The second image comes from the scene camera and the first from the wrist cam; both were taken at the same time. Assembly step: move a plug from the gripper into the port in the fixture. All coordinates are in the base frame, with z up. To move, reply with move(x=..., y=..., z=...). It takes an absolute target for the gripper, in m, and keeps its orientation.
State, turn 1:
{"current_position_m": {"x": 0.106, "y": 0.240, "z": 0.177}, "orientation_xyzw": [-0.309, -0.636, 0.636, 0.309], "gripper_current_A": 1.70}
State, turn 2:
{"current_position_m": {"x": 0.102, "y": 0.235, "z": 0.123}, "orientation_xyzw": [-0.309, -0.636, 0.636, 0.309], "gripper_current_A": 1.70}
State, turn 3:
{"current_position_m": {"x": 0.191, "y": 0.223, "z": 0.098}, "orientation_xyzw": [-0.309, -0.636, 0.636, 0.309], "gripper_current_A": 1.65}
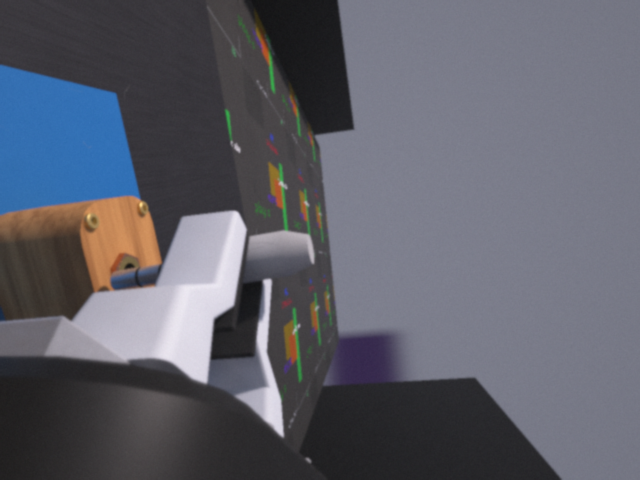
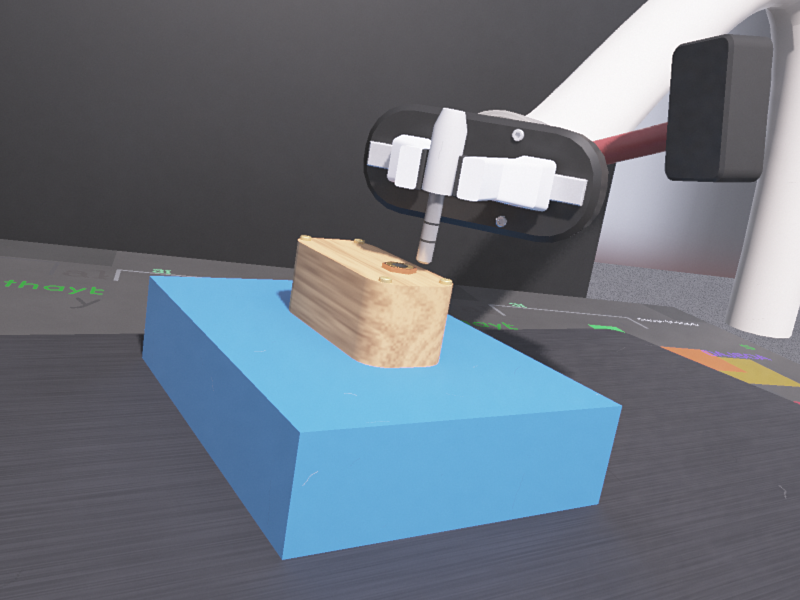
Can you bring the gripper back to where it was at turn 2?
move(x=0.102, y=0.235, z=0.123)
